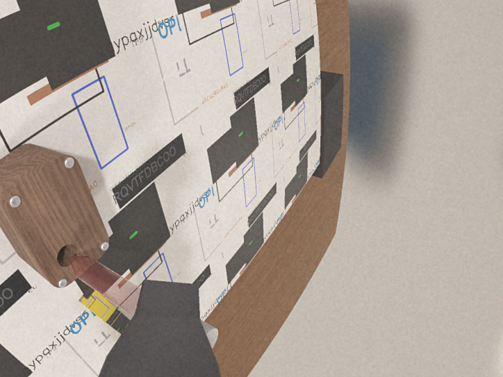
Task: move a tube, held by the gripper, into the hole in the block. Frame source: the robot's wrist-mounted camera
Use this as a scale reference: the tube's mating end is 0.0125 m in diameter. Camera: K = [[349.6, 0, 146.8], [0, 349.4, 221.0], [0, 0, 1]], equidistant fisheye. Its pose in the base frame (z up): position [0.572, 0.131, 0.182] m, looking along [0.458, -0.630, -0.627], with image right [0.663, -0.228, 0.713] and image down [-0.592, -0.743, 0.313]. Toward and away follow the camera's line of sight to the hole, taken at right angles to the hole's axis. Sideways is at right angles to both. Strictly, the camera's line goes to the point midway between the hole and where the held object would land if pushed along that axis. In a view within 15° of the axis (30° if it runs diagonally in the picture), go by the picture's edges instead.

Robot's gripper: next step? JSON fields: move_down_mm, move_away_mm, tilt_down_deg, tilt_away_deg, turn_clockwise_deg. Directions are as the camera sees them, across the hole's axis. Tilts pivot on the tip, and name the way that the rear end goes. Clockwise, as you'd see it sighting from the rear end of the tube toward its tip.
{"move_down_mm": -0.1, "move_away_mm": -0.3, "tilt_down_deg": 0, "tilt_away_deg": 0, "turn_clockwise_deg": 0}

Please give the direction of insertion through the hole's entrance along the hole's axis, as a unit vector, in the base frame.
[0.00, 0.00, -1.00]

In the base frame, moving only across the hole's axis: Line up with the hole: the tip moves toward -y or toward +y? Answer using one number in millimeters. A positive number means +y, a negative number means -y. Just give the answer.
0
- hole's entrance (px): (67, 255)
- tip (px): (71, 258)
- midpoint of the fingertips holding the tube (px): (167, 315)
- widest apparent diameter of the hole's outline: 24 px
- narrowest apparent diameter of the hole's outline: 18 px
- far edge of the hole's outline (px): (74, 260)
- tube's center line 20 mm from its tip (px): (94, 274)
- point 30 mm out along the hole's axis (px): (101, 279)
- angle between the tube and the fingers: 51.8°
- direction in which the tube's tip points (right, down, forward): [-0.71, -0.31, 0.63]
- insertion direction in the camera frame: [-0.71, -0.31, 0.63]
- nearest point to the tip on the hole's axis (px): (71, 258)
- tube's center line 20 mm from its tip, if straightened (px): (94, 274)
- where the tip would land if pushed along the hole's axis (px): (67, 256)
